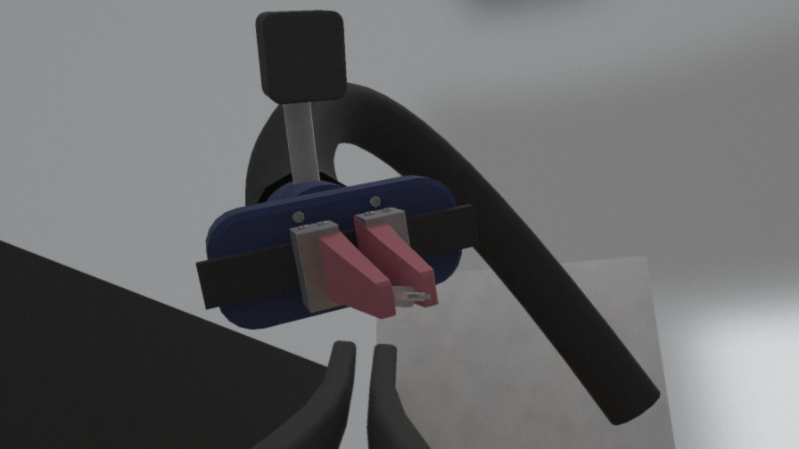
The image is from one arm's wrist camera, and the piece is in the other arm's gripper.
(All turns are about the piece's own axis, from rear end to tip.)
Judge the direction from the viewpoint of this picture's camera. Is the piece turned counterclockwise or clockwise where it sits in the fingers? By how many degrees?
Clockwise, 15.8°
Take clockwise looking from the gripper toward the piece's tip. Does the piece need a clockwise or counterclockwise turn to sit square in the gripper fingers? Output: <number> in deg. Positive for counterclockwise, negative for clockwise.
-15.8
